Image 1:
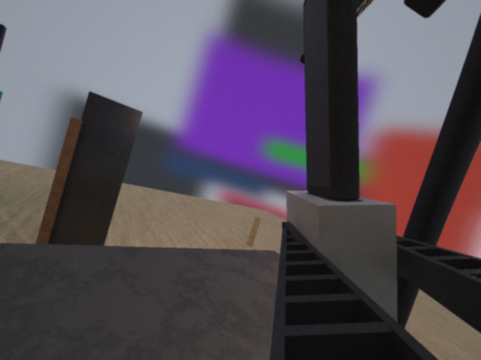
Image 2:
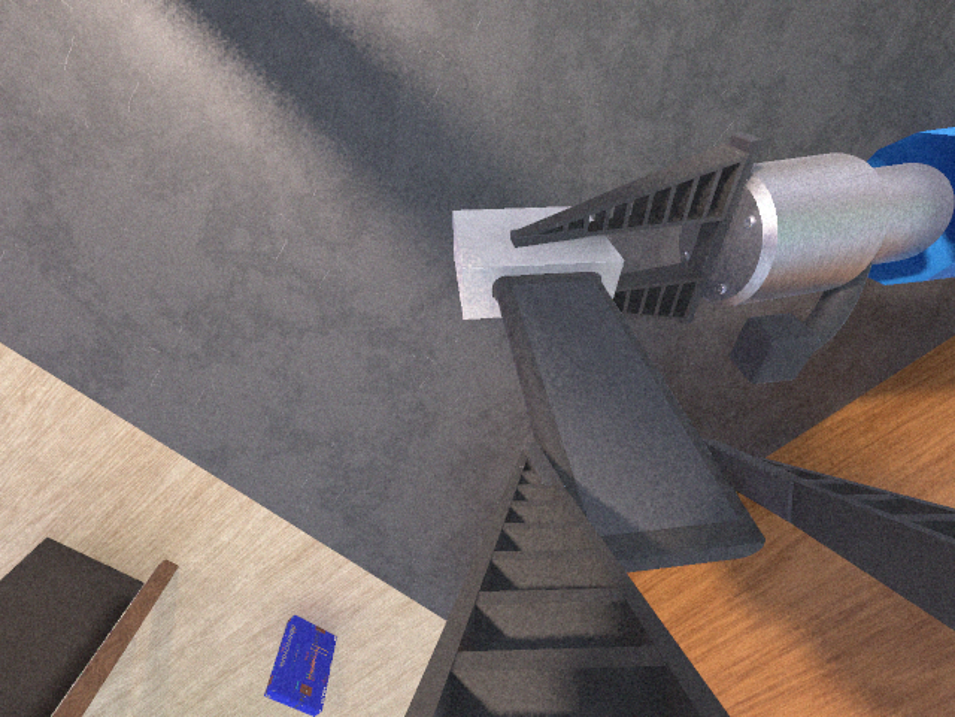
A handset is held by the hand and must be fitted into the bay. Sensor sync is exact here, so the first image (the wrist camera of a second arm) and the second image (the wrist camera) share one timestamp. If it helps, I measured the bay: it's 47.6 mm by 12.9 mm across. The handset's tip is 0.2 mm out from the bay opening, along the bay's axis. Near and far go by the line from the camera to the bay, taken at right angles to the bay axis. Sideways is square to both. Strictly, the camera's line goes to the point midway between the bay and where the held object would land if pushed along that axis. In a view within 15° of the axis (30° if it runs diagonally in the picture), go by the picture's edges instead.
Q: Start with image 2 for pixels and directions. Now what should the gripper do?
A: It's lined up and straight, so guide it straight in.
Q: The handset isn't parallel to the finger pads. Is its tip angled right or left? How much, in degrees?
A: left, 5°
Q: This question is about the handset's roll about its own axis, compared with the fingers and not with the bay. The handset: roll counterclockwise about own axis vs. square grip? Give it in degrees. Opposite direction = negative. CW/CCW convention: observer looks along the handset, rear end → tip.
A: 0
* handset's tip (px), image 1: (328, 195)
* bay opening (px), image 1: (327, 195)
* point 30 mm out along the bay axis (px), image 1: (326, 135)
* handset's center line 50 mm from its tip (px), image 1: (326, 95)
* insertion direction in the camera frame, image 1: [0.02, 1.00, 0.02]
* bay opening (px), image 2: (547, 287)
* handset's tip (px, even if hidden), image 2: (547, 287)
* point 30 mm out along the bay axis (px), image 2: (566, 331)
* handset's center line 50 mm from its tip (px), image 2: (584, 368)
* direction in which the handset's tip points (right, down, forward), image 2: [-0.12, -0.68, 0.72]
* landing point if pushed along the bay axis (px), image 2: (547, 287)
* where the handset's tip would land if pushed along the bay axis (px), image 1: (328, 195)
